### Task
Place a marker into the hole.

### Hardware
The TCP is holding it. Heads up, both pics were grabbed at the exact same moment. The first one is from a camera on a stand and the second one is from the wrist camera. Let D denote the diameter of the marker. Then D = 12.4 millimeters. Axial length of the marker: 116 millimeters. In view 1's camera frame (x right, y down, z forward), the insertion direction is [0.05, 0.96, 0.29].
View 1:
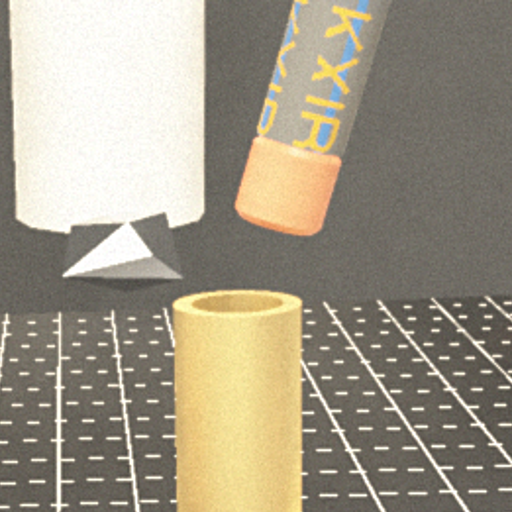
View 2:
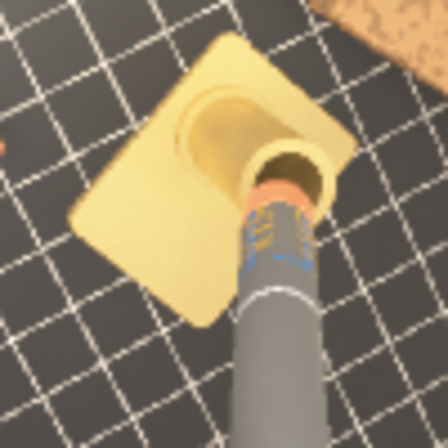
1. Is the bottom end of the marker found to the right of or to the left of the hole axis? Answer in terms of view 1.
Right
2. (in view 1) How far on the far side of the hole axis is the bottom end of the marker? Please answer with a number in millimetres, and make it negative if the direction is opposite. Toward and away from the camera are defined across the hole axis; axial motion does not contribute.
0
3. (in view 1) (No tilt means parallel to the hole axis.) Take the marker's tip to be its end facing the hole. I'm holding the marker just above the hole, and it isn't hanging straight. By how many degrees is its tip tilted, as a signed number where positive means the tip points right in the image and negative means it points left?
-16°
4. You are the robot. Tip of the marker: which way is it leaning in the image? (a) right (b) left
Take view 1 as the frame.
b
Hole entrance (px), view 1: [237, 303]
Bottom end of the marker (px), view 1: [275, 224]
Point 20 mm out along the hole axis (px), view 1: [236, 163]
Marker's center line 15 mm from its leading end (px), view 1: [306, 119]
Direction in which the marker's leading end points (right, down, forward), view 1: [-0.23, 0.92, 0.32]
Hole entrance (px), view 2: [288, 187]
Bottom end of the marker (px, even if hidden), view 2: [277, 212]
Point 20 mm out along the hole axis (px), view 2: [321, 214]
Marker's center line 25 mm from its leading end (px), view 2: [277, 267]
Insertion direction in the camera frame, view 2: [-0.27, -0.17, 0.95]
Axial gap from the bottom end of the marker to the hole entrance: 11 mm
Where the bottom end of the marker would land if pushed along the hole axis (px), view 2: [260, 197]
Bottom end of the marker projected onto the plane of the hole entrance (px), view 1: [275, 303]
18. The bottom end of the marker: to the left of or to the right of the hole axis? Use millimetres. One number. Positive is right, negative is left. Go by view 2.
-5
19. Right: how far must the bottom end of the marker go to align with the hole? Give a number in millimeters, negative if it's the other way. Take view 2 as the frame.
5
